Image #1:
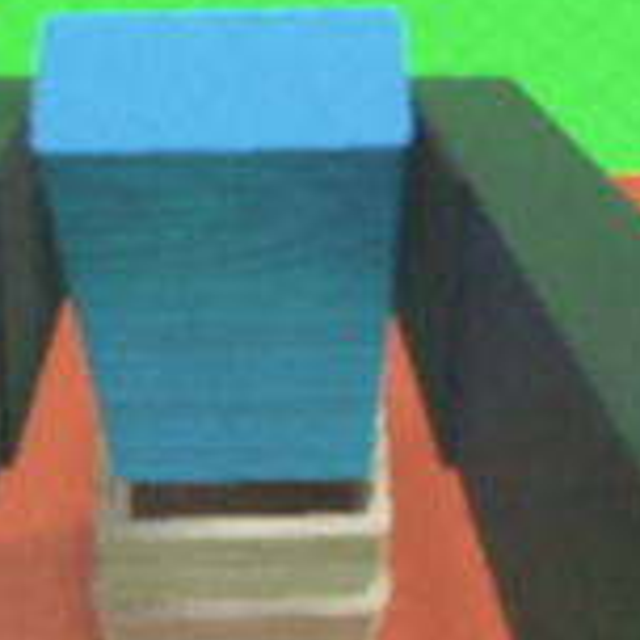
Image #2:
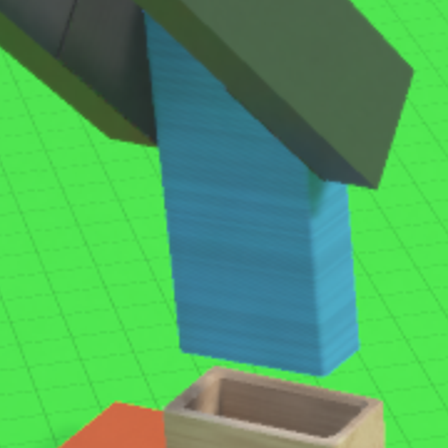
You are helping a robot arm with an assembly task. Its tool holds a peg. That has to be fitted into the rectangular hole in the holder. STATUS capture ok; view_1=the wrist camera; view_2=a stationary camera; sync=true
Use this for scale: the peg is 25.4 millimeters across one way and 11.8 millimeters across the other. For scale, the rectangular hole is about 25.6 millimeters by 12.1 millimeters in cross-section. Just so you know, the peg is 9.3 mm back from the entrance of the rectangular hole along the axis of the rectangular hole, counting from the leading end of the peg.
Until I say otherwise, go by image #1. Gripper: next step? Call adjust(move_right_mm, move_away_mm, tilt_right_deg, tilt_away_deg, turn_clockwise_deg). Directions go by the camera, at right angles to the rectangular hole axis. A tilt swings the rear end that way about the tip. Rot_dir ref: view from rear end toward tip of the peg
adjust(-0.1, 0.0, 2, -1, -1)
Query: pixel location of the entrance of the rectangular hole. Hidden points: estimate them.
(241, 461)
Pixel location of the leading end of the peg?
(242, 426)
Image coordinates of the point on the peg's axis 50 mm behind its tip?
(223, 137)
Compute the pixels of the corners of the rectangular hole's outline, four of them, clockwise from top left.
(118, 410), (361, 406), (367, 512), (116, 516)
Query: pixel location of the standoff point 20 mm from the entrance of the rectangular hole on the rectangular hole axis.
(242, 380)
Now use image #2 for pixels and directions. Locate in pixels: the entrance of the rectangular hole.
(272, 403)
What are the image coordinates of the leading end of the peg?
(269, 349)
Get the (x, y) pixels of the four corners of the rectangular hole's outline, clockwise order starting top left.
(179, 405), (218, 372), (365, 402), (328, 436)
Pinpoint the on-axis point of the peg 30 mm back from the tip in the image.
(252, 162)
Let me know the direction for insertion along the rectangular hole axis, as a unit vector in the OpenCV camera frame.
[0.00, 0.83, 0.55]
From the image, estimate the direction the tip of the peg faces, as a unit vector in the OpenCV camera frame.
[0.02, 0.85, 0.53]
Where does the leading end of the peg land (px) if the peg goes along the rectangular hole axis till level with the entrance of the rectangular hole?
(273, 403)
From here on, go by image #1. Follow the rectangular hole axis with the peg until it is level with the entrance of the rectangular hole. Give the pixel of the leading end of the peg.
(242, 461)
